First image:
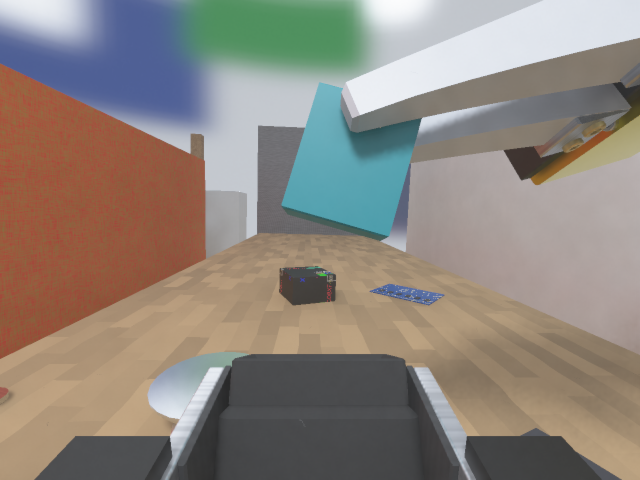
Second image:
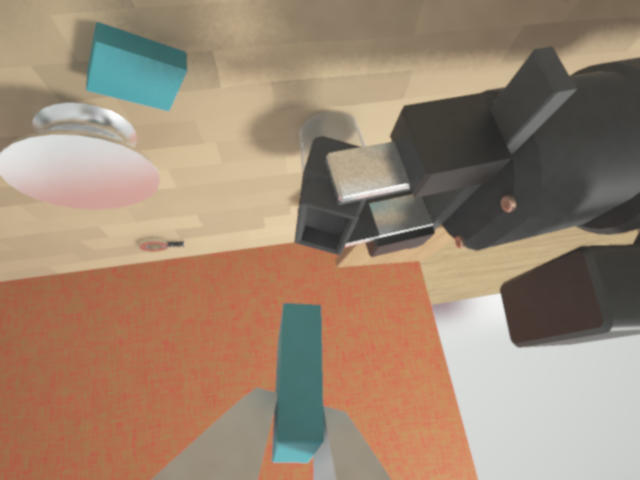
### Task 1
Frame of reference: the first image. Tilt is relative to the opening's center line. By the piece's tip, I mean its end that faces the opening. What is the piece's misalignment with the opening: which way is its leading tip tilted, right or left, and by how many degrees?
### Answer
Left, 17 degrees
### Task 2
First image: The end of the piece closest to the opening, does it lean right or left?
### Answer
It leans left.
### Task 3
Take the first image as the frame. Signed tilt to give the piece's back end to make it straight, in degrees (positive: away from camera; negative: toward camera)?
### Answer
+13°
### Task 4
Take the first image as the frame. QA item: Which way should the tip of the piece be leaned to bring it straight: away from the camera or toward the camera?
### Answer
The tip should be leaned 13° toward the camera.
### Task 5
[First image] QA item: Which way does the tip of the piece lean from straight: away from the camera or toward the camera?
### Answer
The tip leans 13° away from the camera.
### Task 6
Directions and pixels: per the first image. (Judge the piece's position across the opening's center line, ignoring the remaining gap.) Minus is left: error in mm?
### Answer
3.8 mm
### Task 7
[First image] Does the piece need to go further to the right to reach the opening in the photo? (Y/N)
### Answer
N
